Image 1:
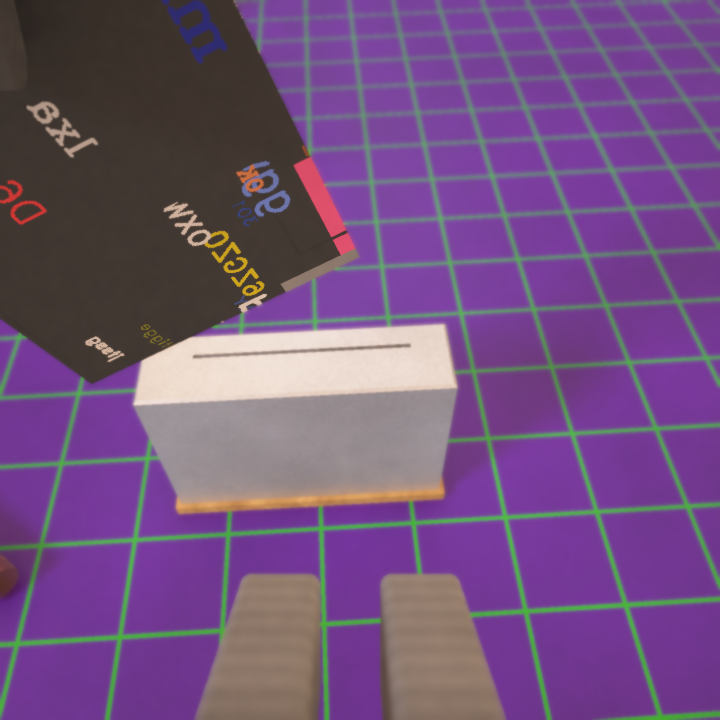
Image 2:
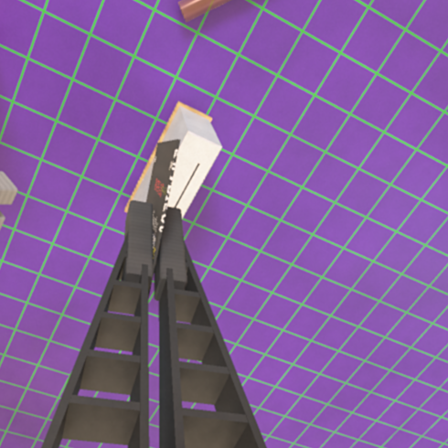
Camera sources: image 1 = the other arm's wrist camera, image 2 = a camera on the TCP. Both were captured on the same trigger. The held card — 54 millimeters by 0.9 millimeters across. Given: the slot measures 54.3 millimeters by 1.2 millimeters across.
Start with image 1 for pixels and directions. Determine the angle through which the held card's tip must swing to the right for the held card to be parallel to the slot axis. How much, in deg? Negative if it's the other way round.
-18

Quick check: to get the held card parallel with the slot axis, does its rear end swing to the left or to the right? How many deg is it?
18 degrees right

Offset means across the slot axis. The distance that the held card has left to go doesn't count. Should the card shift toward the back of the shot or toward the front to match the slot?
Toward the back

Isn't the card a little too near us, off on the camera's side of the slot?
Yes

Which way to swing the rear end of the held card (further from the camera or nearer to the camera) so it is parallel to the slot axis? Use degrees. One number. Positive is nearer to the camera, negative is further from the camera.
-4

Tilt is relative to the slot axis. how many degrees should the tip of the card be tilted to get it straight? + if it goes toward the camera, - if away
+4°

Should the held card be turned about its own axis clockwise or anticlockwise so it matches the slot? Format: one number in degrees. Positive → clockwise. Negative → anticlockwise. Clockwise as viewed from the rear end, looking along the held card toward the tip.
14

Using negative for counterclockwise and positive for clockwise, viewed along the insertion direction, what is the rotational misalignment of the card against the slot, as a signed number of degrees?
-14°
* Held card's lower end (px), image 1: (222, 321)
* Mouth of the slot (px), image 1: (302, 351)
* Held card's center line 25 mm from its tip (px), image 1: (143, 231)
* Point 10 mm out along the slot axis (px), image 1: (298, 324)
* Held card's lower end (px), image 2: (147, 201)
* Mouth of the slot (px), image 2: (176, 205)
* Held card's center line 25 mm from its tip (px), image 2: (149, 207)
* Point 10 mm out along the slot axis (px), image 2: (177, 213)
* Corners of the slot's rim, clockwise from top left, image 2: (197, 164), (199, 165), (156, 243), (154, 242)
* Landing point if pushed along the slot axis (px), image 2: (145, 170)
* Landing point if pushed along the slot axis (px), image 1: (252, 437)

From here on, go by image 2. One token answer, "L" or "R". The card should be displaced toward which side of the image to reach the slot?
R

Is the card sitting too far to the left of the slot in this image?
Yes
